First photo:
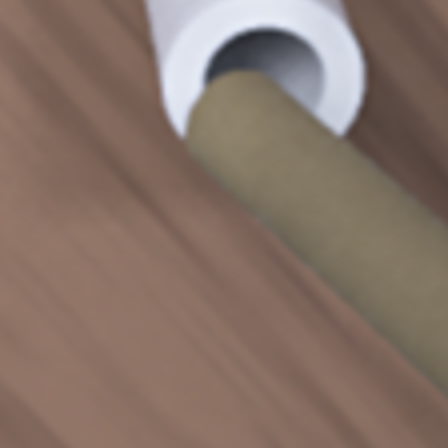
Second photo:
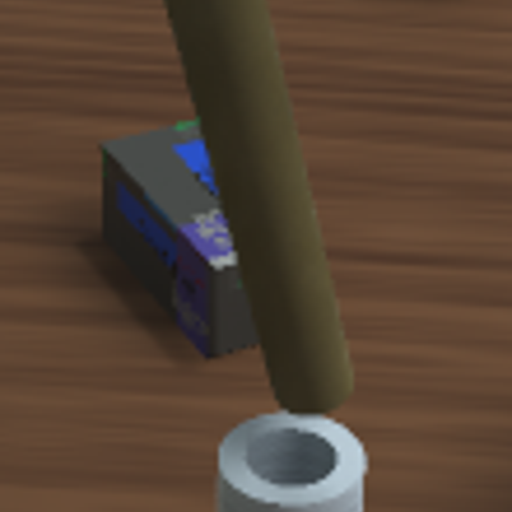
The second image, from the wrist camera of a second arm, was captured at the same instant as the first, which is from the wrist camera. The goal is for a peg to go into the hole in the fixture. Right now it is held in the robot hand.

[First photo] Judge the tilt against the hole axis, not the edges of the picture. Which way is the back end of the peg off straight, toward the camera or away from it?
Away from the camera, by 3°.
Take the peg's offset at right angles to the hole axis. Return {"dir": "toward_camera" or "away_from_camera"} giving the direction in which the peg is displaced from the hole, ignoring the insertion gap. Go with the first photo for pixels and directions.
{"dir": "toward_camera"}
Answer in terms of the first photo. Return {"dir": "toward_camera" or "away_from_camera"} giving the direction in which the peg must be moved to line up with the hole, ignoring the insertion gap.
{"dir": "away_from_camera"}
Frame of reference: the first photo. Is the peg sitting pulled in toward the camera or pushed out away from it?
Pulled in toward the camera, 0.8 mm.
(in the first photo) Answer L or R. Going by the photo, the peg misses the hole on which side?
L
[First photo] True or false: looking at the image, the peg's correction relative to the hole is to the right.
True
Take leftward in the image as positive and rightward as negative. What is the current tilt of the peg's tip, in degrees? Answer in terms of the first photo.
18°
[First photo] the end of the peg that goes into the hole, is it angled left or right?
left
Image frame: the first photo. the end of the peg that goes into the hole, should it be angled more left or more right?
right
